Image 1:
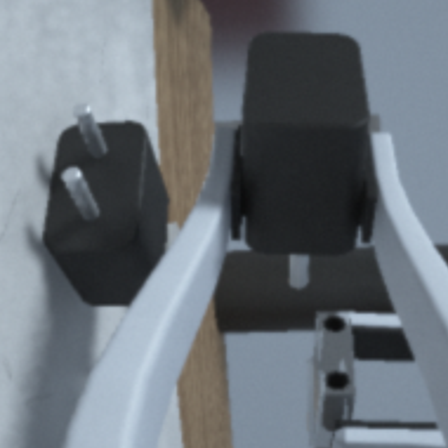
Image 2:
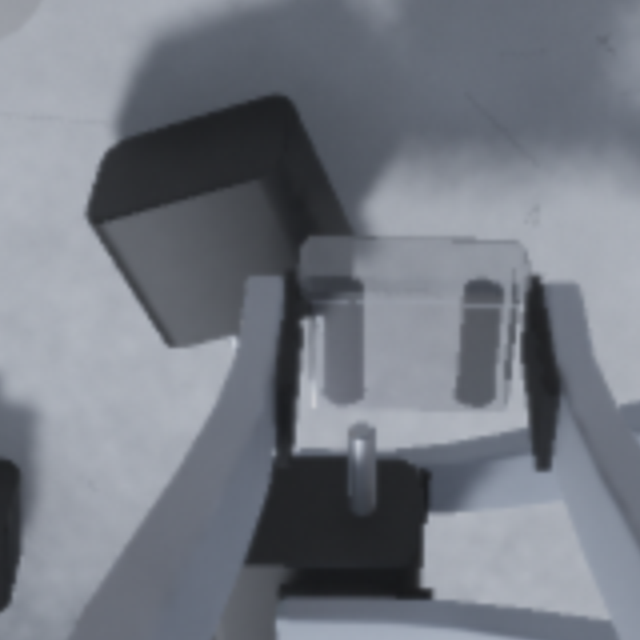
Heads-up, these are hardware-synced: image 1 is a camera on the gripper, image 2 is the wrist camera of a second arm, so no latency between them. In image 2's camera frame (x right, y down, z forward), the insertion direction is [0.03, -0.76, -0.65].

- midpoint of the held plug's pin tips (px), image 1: (298, 256)
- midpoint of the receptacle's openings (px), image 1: (335, 351)
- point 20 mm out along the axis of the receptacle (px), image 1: (342, 296)
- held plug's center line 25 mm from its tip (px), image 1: (301, 178)
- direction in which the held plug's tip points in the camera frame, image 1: [-0.04, 0.80, 0.60]
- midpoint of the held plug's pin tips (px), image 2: (302, 428)
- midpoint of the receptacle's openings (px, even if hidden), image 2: (409, 391)
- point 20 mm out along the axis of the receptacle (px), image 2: (405, 487)
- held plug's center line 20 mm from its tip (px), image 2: (306, 512)
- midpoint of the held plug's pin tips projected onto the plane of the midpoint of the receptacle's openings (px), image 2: (299, 344)
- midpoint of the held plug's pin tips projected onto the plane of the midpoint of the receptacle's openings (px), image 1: (295, 303)

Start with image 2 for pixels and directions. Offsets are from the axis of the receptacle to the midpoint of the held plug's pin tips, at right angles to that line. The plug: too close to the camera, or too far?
Too far

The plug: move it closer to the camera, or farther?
Closer
